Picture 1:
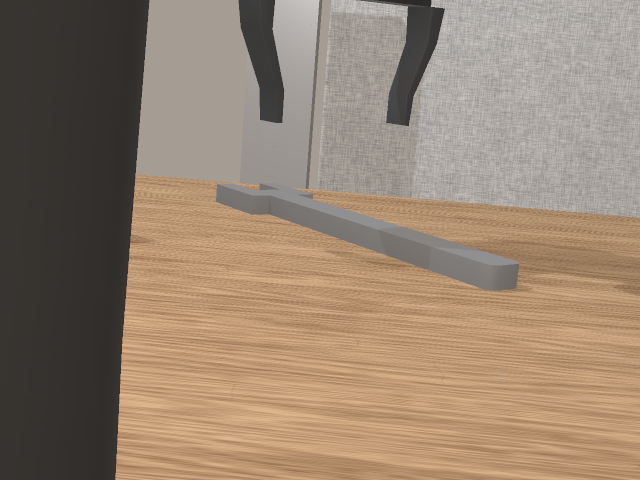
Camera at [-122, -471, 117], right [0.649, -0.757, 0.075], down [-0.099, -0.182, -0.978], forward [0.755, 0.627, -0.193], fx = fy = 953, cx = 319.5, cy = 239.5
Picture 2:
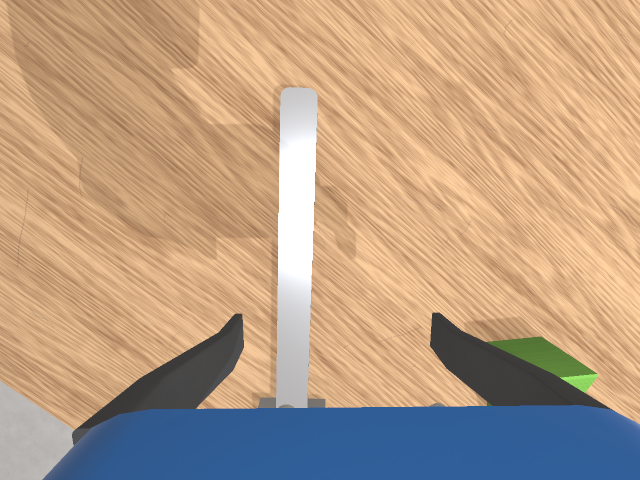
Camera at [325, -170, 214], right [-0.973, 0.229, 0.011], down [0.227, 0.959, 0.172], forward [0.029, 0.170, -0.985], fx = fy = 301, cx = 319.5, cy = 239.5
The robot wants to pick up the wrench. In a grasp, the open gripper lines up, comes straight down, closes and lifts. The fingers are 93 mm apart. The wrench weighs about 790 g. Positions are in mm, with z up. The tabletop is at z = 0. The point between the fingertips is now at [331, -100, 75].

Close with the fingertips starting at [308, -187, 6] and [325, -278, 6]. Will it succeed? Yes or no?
No
